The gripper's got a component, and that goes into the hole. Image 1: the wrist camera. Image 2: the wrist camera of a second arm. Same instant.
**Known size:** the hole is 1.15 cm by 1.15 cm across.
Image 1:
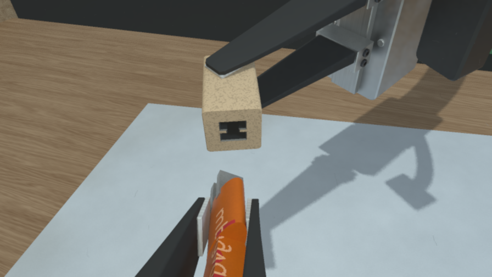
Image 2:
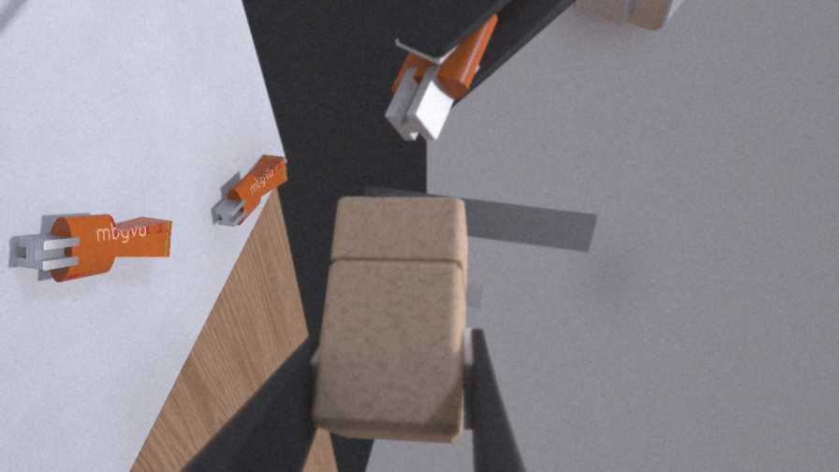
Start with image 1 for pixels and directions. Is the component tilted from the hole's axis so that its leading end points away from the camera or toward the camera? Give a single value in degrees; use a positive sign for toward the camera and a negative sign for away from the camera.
-18

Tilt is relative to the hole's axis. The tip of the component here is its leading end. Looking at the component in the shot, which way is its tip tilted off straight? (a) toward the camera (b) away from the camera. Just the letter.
b

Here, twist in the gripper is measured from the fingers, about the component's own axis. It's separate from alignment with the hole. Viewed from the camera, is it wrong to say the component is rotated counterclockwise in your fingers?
Yes

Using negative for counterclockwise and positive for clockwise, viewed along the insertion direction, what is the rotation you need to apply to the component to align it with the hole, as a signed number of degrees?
-26°

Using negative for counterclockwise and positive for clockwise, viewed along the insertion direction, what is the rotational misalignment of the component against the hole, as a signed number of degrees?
+26°

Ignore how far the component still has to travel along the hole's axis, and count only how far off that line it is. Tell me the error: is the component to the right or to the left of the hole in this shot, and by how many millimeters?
To the left, 4 millimeters

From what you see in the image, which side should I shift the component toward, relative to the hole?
The right

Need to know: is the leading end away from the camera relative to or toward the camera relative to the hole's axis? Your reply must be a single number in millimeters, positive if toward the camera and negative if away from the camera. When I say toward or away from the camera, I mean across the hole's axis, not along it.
-2
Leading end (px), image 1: [226, 182]
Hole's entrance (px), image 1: [233, 131]
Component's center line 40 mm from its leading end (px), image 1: [226, 258]
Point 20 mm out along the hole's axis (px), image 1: [235, 164]
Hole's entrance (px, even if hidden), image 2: [407, 223]
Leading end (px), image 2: [410, 128]
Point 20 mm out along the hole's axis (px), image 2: [413, 147]
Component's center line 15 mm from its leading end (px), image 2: [431, 82]
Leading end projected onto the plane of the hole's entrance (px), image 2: [402, 229]
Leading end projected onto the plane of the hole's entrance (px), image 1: [225, 134]

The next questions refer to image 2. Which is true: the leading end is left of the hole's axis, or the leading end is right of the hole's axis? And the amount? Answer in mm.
Left, 1 mm

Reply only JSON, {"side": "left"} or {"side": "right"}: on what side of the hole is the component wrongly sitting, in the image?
{"side": "left"}
